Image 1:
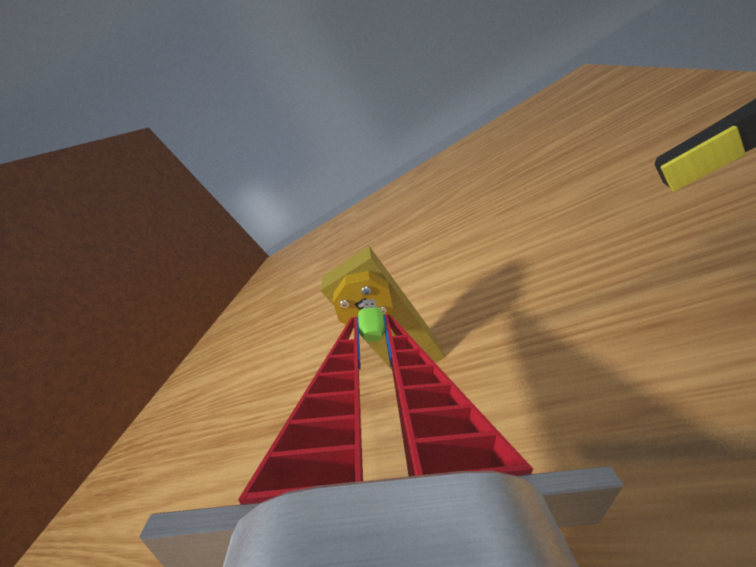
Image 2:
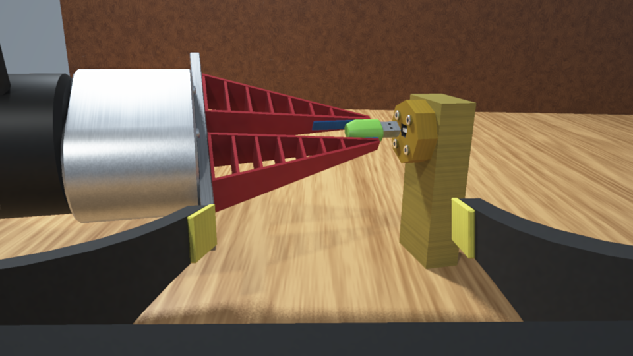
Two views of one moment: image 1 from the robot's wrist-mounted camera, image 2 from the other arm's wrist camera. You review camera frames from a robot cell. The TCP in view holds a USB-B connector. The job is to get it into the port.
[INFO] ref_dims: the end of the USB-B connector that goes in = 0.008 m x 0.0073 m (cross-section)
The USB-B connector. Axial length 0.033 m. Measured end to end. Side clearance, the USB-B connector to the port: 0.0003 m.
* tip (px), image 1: x=369, y=304
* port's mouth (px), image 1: x=362, y=305
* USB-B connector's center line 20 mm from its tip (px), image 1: x=371, y=322
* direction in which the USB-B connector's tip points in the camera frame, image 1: [-0.08, -0.47, 0.88]
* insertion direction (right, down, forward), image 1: [-0.08, -0.47, 0.88]
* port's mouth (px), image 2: x=403, y=130
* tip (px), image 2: x=397, y=129
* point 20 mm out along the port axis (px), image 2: x=374, y=131
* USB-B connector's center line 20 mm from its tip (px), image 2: x=366, y=131
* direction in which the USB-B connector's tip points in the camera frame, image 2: [0.97, -0.06, 0.25]
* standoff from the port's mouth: 7 mm
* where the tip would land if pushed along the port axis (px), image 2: x=408, y=129
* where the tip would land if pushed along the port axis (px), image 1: x=368, y=298
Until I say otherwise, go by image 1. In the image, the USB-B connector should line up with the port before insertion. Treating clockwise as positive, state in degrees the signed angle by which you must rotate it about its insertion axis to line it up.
-32°
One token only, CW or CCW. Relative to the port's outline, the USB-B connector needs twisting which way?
CCW
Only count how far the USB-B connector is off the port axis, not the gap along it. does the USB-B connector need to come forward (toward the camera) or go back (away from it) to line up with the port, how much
back, 5 mm
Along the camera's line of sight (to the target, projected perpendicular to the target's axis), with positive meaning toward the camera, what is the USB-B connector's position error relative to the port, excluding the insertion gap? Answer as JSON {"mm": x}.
{"mm": 5}
